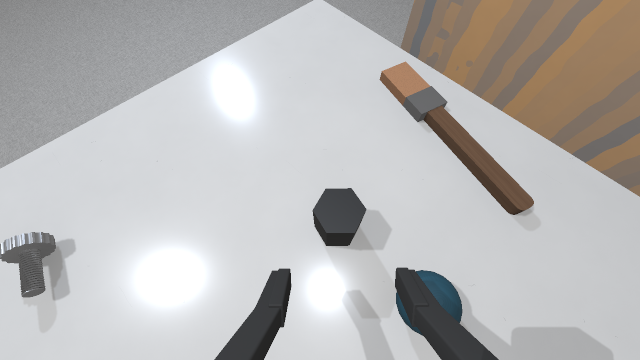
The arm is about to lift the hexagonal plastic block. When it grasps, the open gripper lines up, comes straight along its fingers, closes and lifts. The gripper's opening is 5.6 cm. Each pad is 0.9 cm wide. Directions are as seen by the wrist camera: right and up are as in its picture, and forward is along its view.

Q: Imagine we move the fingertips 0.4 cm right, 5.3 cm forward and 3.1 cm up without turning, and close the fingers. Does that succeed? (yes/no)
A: yes

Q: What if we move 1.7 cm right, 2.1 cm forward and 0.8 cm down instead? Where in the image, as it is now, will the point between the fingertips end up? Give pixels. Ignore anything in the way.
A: (366, 278)

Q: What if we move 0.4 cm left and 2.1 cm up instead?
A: (335, 238)

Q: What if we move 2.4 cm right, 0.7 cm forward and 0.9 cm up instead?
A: (383, 257)
